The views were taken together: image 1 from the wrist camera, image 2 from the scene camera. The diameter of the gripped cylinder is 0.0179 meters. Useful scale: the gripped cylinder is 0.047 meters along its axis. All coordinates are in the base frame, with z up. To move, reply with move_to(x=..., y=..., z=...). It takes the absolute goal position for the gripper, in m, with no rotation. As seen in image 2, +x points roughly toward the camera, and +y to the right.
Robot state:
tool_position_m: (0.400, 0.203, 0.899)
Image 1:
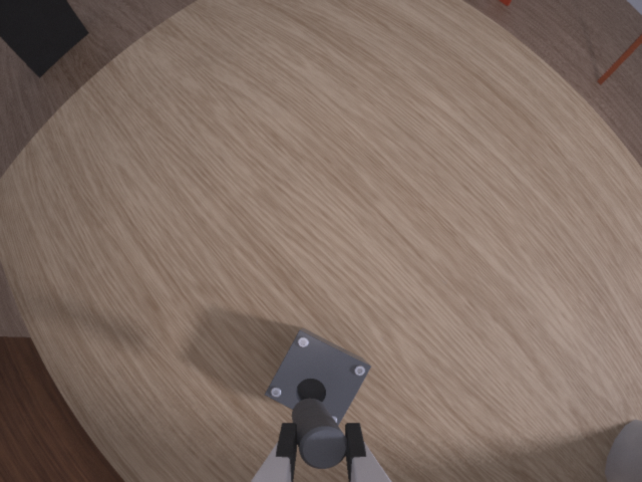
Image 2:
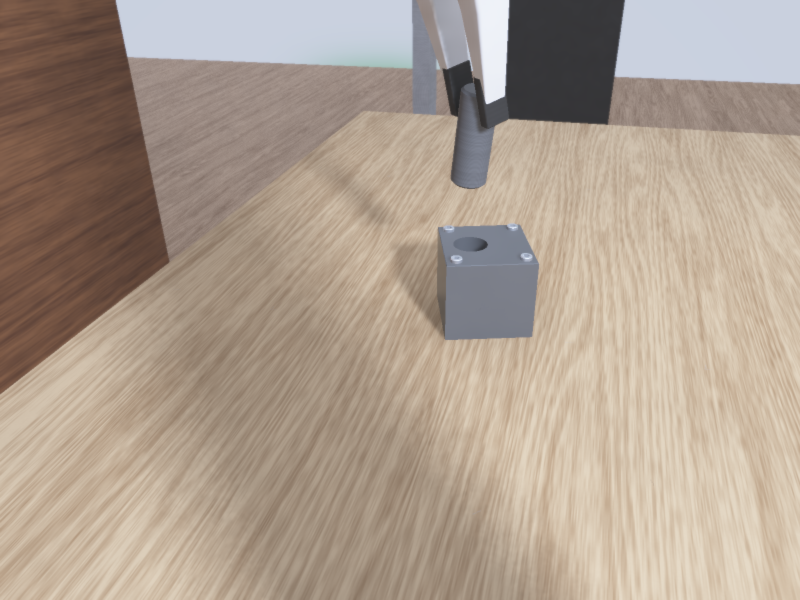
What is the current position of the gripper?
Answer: (0.400, 0.203, 0.899)
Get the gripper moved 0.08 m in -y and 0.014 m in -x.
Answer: move_to(x=0.386, y=0.123, z=0.899)
